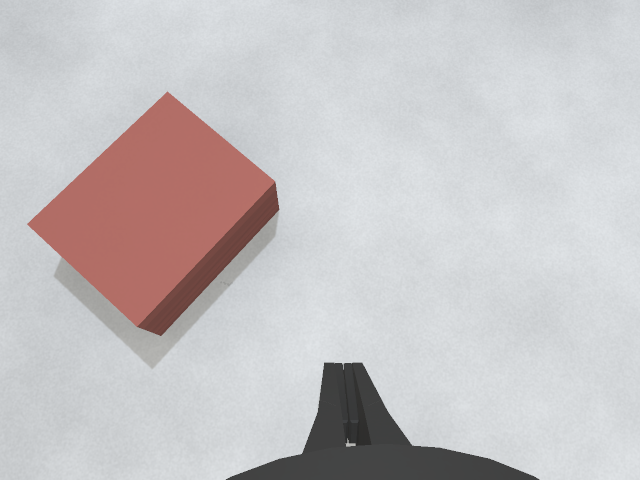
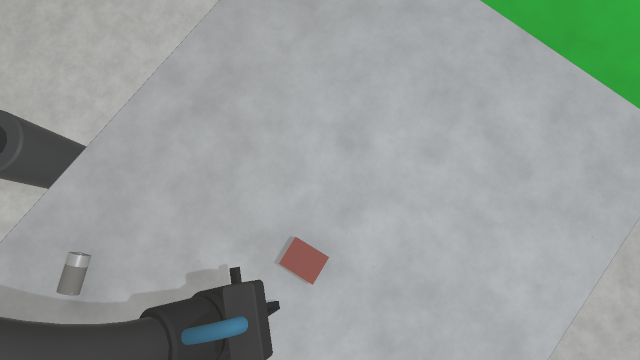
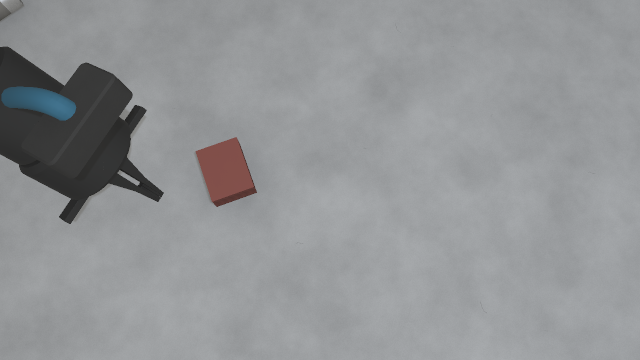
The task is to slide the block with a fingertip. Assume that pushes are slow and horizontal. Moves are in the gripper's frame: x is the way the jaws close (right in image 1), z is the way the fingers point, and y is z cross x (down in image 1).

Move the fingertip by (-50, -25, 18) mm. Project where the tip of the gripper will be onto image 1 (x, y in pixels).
(161, 258)

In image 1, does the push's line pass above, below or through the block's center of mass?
Below it

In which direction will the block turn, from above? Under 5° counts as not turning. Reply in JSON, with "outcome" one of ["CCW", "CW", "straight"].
{"outcome": "CW"}

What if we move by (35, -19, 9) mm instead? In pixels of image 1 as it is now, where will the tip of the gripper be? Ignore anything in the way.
(472, 293)

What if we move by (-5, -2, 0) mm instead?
(322, 366)

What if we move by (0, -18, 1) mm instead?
(344, 308)
